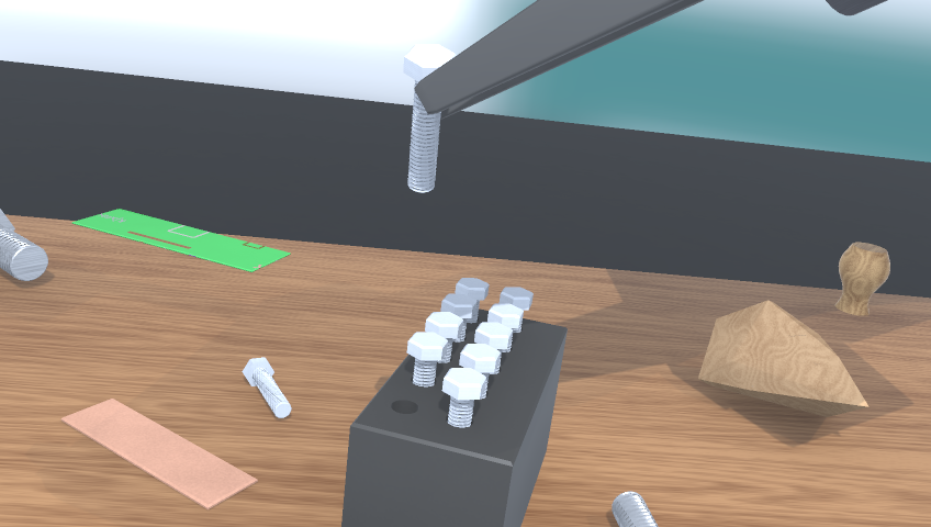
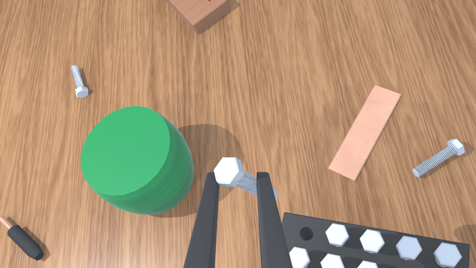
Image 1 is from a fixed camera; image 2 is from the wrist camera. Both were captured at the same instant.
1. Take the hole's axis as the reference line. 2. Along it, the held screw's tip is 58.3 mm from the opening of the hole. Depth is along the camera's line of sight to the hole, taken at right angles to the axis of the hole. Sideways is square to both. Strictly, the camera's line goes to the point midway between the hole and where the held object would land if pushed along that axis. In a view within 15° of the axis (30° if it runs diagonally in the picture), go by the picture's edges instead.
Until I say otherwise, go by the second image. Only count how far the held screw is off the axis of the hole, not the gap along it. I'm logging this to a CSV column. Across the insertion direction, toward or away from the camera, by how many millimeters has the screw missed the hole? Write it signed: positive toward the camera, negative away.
-4
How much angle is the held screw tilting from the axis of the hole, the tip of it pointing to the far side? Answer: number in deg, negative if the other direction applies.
-9
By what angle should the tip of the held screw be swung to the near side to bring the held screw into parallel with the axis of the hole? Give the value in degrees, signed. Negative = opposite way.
-9
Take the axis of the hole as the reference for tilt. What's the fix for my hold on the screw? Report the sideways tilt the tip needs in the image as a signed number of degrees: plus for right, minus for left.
-17°
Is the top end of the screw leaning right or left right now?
Left
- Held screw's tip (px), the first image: x=421, y=185
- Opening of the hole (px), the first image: x=404, y=406
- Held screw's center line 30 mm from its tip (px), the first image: x=431, y=58
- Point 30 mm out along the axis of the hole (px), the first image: x=417, y=295
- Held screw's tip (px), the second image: x=271, y=195
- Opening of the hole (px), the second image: x=306, y=233
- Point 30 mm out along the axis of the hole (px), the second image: x=298, y=217
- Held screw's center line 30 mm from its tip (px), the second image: x=226, y=170
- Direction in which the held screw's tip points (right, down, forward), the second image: [0.56, 0.38, 0.74]
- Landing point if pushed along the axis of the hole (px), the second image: x=292, y=231
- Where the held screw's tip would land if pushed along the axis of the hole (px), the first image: x=396, y=419
